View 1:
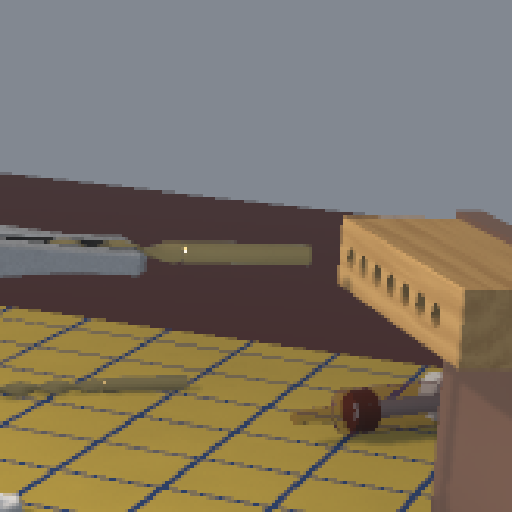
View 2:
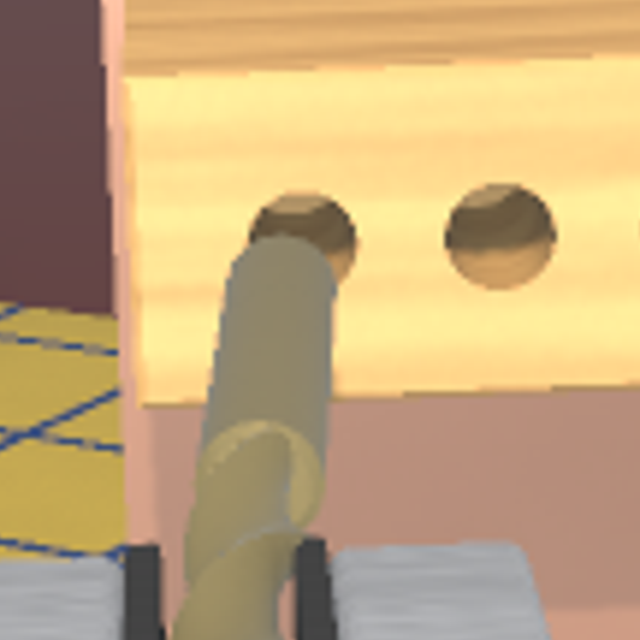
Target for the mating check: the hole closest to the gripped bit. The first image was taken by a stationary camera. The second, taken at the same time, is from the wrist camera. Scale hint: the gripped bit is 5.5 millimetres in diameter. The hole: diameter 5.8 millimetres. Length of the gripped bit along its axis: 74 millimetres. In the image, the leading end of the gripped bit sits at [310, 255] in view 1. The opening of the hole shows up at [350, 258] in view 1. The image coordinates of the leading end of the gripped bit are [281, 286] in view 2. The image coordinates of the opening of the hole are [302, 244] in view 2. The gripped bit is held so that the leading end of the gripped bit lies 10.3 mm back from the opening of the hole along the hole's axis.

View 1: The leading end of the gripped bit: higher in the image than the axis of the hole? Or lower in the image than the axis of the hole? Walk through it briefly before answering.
Leading end at [310, 255], hole at [350, 258]
Gap along the axis ≈ 10.3 mm
Pushed straight in, it lands at [349, 255]
Its miss has a component of 3.2 px up in the image
Scale that way ≈ 3.93 px/mm
Offset = 3.2 / 3.93 = 0.8 mm
Answer: Higher
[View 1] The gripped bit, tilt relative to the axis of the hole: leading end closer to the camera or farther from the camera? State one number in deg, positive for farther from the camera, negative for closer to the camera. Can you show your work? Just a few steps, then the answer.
If it were straight, the gripped bit would be seen about 73° from end-on
It's seen about 76° from end-on
Its rear end leans 76 - 73 = 3° farther from the camera, so its leading end points closer to the camera
Answer: -3
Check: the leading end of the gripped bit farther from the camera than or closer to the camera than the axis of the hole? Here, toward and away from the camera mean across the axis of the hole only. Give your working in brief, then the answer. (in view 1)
View 1: leading end at [310, 255], hole at [350, 258]
View 2: leading end at [281, 286], hole at [302, 244]
Let g be the gap along the axis, d the offset away from view 1's camera, and s the offset downward in view 1
s ≈ -0.8 mm
In view 1 it looks 10.1 mm out along the axis: 0.95 g + 0.32 d = 10.1
In view 2 it looks -1.3 mm across the axis (right is positive): -0.99 d + 0.12 s = -1.3
Solving: g = 10.2 mm, d = 1.2 mm
Answer: Farther
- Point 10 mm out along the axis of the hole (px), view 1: [312, 258]
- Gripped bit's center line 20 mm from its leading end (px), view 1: [233, 253]
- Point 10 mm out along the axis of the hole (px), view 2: [308, 294]
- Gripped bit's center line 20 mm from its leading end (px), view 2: [268, 400]
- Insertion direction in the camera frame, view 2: [0.03, -0.26, 0.97]
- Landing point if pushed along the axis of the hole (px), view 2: [276, 235]
